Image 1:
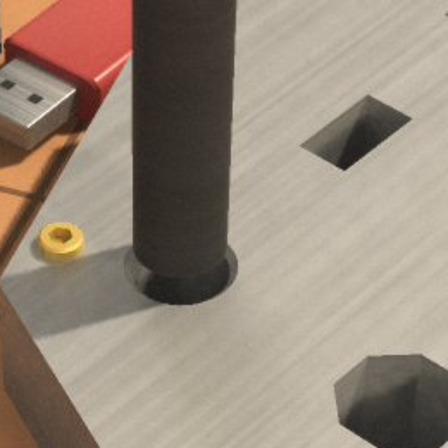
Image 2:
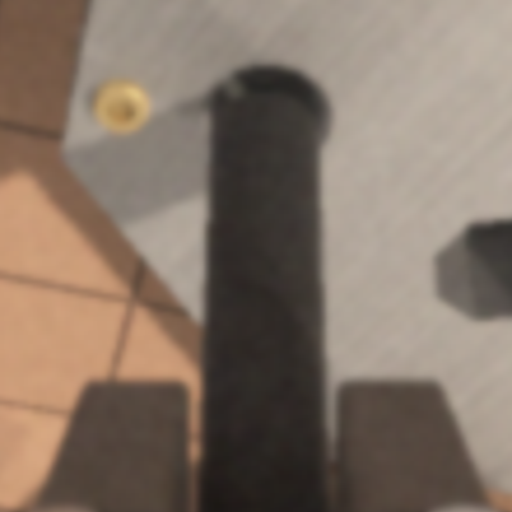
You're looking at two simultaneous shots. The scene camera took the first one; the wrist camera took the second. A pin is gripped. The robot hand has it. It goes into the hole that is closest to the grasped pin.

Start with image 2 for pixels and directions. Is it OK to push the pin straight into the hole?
Yes. It's lined up and straight, so push it straight in.
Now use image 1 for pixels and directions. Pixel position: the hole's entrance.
[180, 265]
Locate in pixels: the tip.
[179, 245]
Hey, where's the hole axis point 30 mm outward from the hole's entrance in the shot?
[185, 75]
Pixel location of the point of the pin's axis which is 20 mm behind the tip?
[182, 119]
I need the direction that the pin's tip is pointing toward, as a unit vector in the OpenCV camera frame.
[0.03, 0.67, 0.74]
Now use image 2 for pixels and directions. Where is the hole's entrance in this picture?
[266, 120]
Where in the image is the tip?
[264, 139]
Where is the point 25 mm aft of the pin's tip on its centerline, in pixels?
[263, 299]
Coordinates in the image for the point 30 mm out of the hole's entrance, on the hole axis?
[266, 310]
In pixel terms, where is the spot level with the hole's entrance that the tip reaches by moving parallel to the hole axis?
[264, 119]
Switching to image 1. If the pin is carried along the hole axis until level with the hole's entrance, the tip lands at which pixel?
[179, 265]
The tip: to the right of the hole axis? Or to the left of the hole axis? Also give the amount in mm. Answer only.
0 mm
